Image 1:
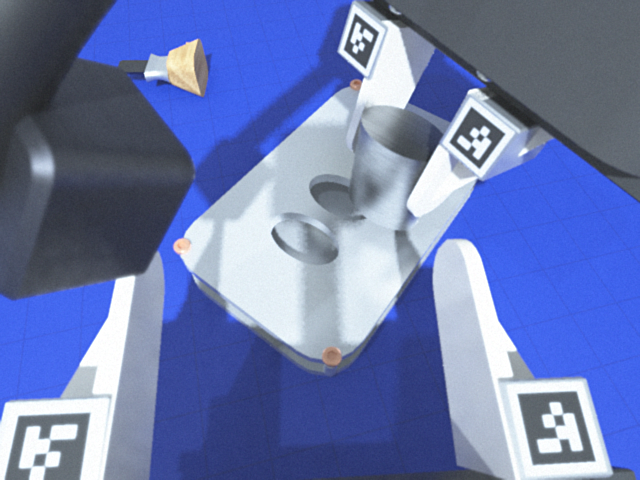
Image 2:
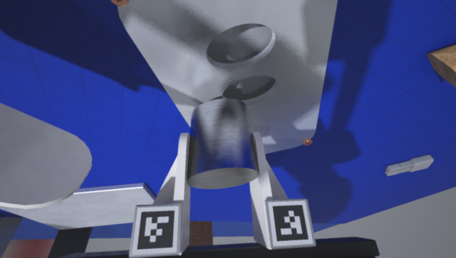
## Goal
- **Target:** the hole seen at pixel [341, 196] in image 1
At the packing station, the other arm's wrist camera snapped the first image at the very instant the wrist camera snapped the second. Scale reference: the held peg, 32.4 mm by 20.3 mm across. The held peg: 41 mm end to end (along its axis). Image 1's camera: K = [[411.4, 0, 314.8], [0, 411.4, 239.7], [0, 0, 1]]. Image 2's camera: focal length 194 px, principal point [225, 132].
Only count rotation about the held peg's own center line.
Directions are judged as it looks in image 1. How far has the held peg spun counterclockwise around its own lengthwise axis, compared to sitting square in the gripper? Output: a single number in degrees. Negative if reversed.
16

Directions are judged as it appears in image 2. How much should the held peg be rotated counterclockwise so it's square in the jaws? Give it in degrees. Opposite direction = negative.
-16
